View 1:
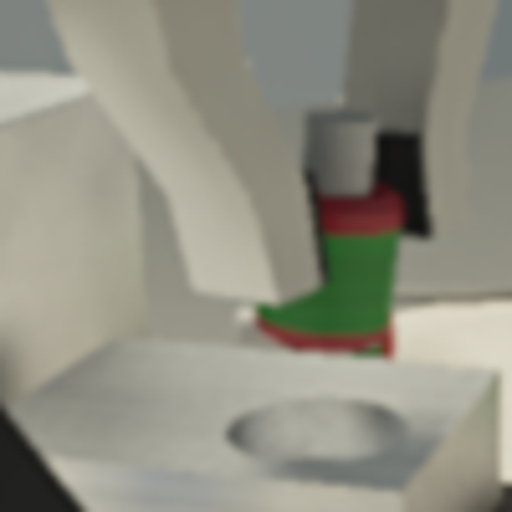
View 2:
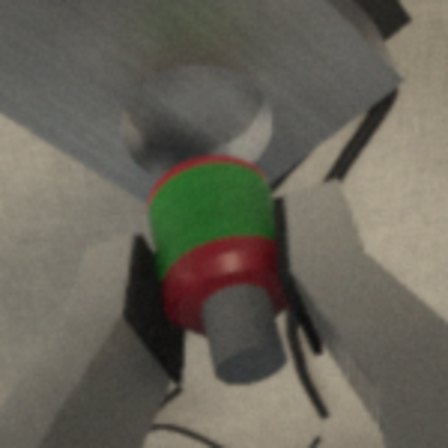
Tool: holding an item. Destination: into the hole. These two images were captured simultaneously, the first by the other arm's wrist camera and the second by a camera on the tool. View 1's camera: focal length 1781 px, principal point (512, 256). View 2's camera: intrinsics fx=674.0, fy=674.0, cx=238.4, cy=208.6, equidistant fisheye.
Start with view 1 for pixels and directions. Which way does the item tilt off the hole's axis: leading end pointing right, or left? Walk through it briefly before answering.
Leading end at (321, 336)
30 mm back along its center line: (336, 166)
If it were straight, that would be at (315, 165)
The difference has a component of 21.4 px right
At about 6.01 px/mm, that's 21.4 / 6.01 = 3.6 mm
Its back end leans asin(3.6 / 30) = 7° that way, so its leading end points left
Answer: left

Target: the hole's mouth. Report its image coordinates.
(316, 429)

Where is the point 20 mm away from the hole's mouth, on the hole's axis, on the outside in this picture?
(312, 320)

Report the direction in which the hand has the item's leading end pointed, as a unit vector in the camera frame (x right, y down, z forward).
[-0.11, 0.96, 0.25]

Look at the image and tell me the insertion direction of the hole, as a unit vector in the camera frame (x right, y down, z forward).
[0.01, 0.96, 0.27]

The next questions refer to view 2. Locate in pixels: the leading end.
(206, 193)

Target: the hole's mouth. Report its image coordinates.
(197, 129)

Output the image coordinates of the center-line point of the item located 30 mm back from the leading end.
(239, 323)

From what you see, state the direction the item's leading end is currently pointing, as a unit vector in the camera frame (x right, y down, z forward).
[-0.21, -0.72, 0.66]

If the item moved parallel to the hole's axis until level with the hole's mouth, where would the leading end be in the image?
(200, 137)

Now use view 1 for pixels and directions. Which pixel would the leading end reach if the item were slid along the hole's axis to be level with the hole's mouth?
(325, 432)
